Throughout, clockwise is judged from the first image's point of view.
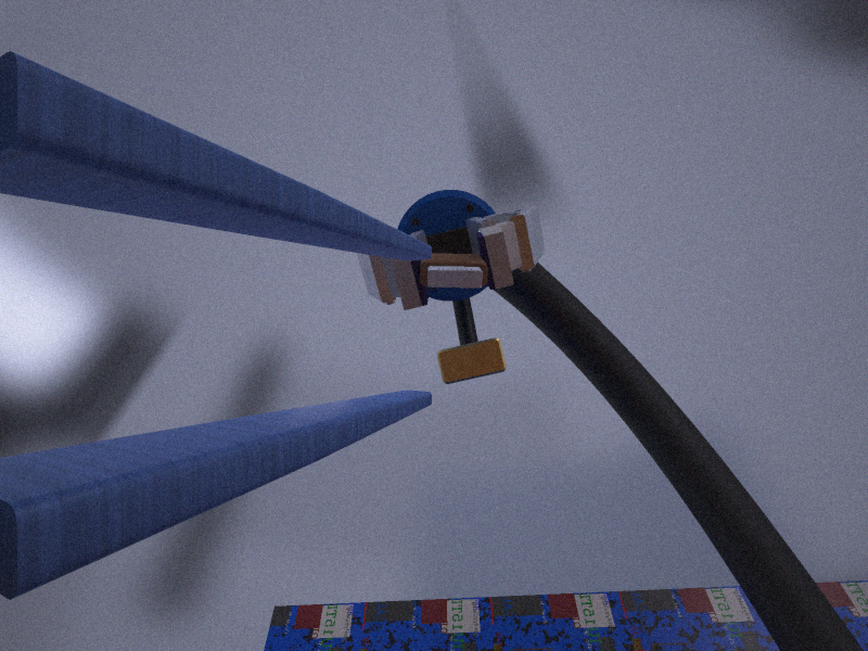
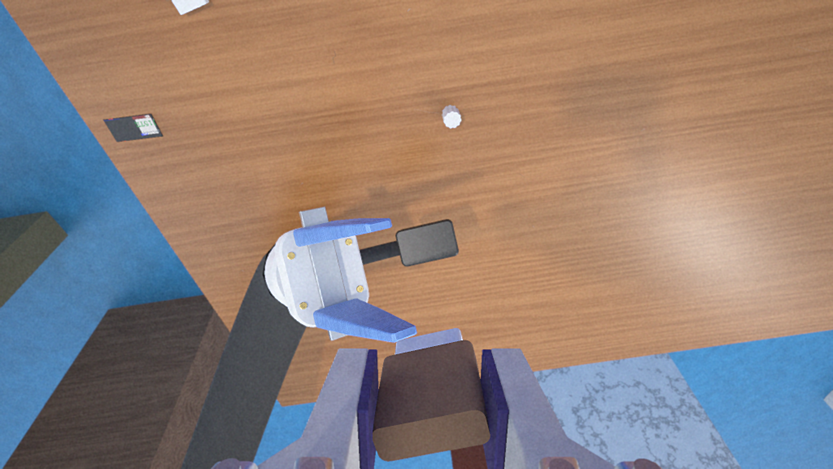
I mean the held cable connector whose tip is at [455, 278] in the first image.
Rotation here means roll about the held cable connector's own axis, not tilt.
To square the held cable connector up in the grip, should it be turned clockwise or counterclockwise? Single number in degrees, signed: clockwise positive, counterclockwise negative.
-15
